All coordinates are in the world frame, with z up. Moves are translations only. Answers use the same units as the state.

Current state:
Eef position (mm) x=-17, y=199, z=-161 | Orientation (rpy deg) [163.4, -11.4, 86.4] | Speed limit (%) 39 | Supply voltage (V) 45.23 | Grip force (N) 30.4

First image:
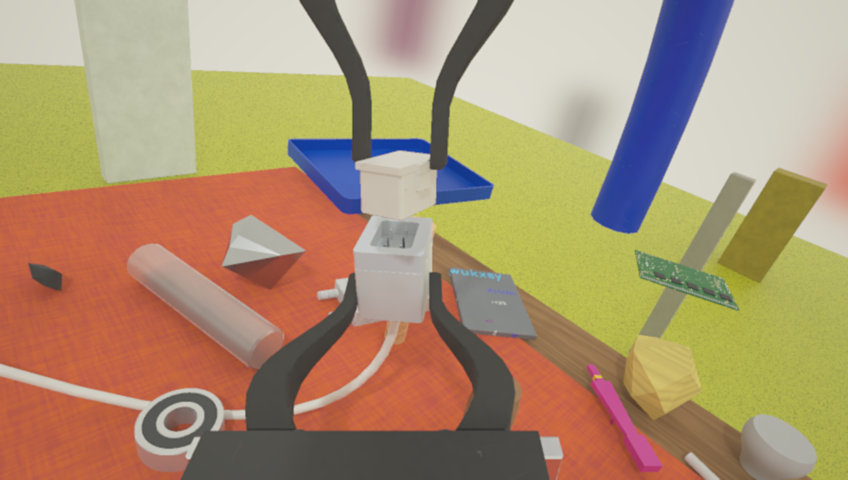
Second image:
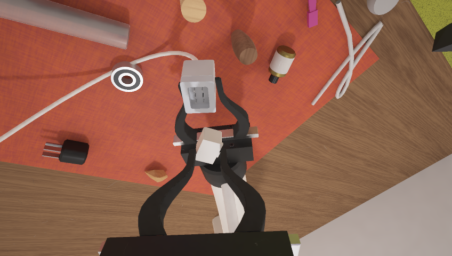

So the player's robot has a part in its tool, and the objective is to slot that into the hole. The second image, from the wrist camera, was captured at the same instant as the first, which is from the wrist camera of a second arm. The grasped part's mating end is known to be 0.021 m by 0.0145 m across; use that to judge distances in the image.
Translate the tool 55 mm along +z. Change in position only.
x=0, y=0, z=55
